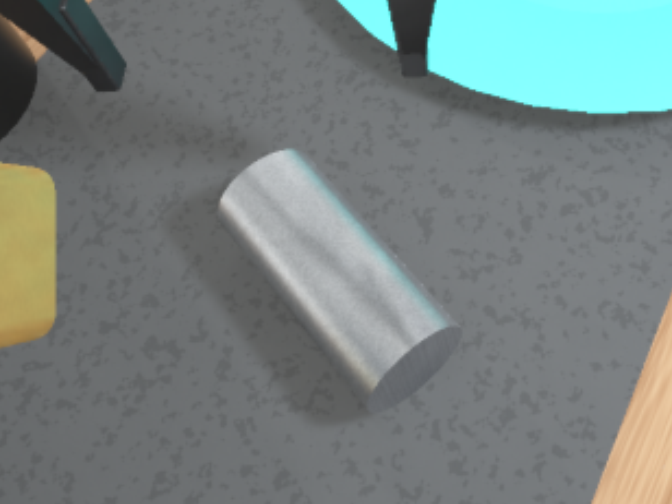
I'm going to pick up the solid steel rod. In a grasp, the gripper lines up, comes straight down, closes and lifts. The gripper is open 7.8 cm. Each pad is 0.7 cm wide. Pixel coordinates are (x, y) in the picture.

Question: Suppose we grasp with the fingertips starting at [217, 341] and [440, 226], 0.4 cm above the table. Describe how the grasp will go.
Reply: It's held firmly, and lifts cleanly.
